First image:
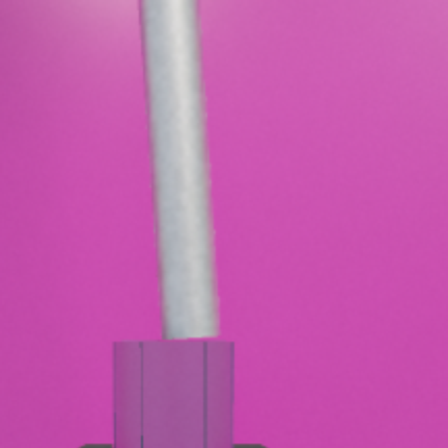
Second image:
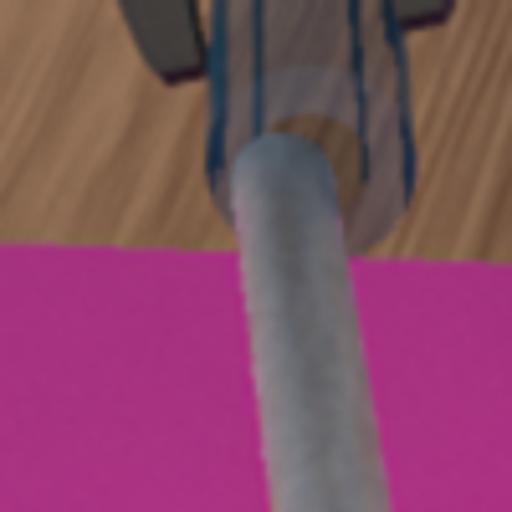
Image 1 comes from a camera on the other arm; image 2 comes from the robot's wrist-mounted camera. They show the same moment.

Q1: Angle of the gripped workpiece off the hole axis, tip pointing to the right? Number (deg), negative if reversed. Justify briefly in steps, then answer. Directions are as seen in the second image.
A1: Tip at [282, 181]
30 mm back along its center line: [328, 492]
If it were straight, that would be at [286, 497]
The difference has a component of 42.0 px to the right
At about 20.6 px/mm, that's 42.0 / 20.6 = 2.0 mm
Its tail end leans asin(2.0 / 30) = 4° that way, so its tip points to the left
Answer: -4
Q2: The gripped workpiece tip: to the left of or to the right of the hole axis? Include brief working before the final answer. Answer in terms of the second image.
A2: Tip at [282, 181], hole at [311, 168]
Gap along the axis ≈ 0.3 mm
Pushed straight in, it lands at [282, 178]
Its miss has a component of 29.1 px to the left
Scale that way ≈ 17.99 px/mm
Offset = 29.1 / 17.99 = 1.6 mm
Answer: Left
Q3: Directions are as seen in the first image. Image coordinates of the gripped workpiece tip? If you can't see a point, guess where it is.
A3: [191, 337]
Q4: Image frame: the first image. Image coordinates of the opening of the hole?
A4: [173, 341]
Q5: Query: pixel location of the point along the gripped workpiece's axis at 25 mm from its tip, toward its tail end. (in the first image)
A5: [173, 66]
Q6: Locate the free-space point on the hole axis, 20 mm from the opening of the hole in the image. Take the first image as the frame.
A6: [173, 124]
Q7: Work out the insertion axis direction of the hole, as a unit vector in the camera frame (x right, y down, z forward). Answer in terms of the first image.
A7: [0.00, 0.99, 0.16]
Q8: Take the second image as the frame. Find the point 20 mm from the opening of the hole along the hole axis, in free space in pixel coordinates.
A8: [316, 368]
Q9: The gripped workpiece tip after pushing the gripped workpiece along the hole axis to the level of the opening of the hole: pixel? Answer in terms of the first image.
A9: [191, 341]
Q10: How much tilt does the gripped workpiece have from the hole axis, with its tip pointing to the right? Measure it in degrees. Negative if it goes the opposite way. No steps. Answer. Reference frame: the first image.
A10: 4
